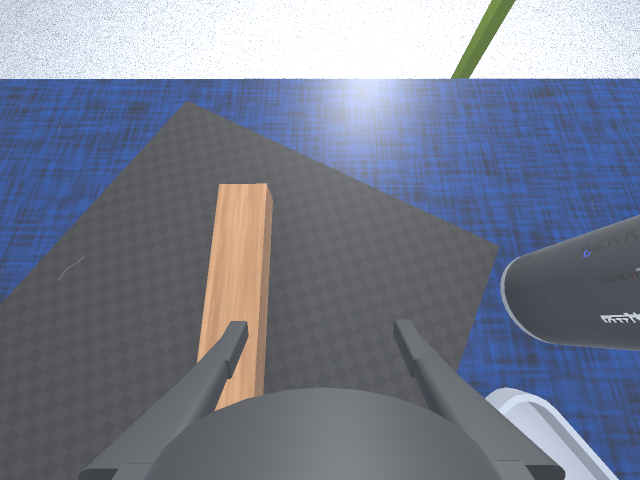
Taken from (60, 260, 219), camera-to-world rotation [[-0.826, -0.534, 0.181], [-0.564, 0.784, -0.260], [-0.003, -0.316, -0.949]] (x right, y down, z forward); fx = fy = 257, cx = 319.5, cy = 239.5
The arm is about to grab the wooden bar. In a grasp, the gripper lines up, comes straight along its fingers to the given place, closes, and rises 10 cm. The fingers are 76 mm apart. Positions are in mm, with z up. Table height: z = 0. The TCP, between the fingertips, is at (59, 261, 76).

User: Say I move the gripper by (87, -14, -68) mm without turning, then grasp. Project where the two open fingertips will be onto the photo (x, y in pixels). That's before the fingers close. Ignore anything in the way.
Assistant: (200, 252) and (290, 251)

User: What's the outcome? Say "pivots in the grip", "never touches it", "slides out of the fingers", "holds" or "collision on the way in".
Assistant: holds
